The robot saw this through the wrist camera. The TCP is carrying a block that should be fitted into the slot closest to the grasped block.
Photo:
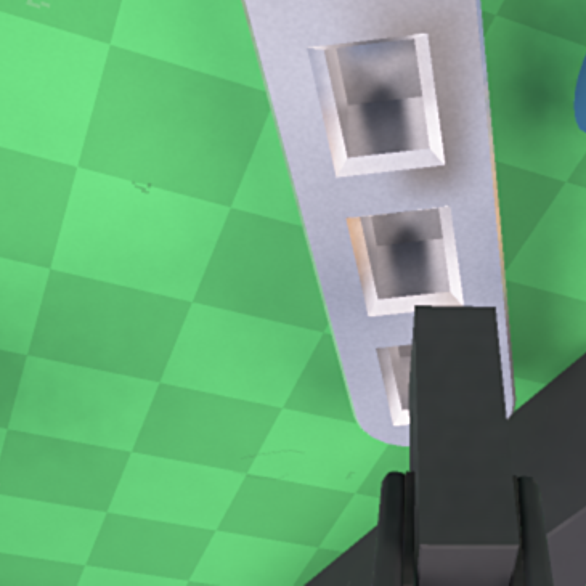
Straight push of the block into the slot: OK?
No. Twist the block 9.7° counterclockwise, as seen from its tail end. Shift the block 6.1 mm left and 5.0 mm to the far side. Then push it straight in.

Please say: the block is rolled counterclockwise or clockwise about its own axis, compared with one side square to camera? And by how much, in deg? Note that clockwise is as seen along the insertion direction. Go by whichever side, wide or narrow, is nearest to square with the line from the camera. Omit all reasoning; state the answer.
6.1° clockwise
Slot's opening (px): (407, 264)
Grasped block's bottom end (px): (450, 347)
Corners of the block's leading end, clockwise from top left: (414, 303), (495, 305), (483, 388), (408, 386)
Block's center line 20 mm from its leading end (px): (456, 459)
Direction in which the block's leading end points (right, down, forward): [-0.03, -0.67, 0.74]
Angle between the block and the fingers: 2.6°
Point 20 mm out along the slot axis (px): (411, 355)
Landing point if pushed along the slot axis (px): (441, 241)
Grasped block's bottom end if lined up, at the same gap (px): (412, 370)
